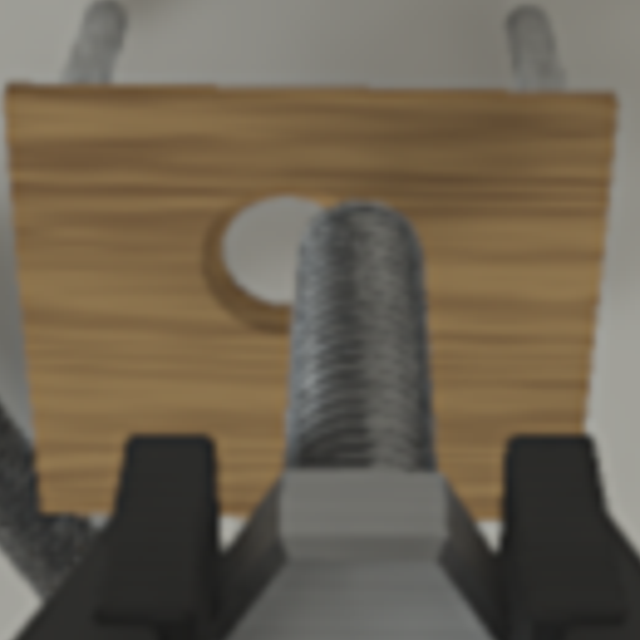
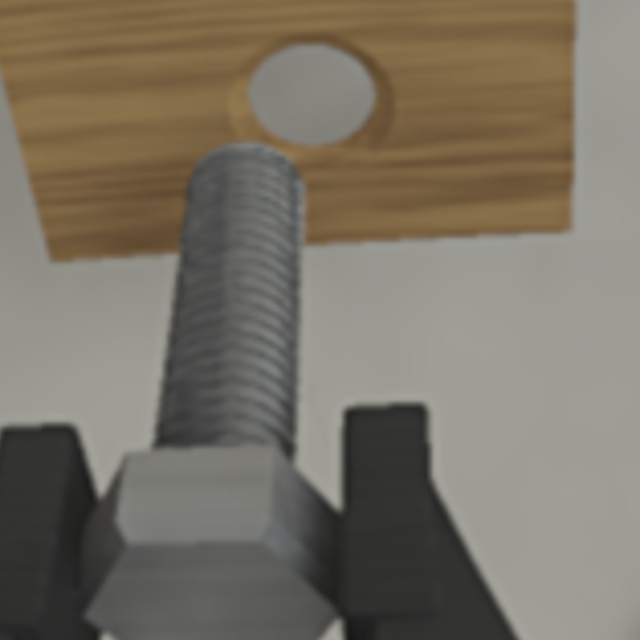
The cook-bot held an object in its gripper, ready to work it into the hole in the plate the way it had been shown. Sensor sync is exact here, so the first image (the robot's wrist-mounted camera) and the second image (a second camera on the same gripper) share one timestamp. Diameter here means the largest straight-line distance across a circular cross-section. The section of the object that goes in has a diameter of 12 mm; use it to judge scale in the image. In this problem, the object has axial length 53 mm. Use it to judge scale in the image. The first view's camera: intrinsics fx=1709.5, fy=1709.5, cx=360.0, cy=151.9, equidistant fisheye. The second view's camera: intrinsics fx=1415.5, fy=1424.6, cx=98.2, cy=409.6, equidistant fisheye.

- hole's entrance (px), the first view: (287, 262)
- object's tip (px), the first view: (360, 252)
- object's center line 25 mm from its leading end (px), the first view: (360, 411)
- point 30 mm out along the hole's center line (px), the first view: (274, 449)
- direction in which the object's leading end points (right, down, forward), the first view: [0.00, -0.46, 0.89]
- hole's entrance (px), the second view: (311, 106)
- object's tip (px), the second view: (246, 187)
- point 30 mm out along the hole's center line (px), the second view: (308, 299)
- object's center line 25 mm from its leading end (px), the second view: (232, 357)
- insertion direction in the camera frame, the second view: [0.13, -0.70, 0.70]
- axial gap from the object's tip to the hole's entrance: 6.3 mm
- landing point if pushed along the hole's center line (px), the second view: (248, 152)
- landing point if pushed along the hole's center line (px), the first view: (360, 219)
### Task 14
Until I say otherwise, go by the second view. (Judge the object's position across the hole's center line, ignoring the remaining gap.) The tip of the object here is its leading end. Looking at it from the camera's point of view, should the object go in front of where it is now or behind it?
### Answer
front
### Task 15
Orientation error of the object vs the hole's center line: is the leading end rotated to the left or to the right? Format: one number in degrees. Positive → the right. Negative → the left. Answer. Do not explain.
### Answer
0
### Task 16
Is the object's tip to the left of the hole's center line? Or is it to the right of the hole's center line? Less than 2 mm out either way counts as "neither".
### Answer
left
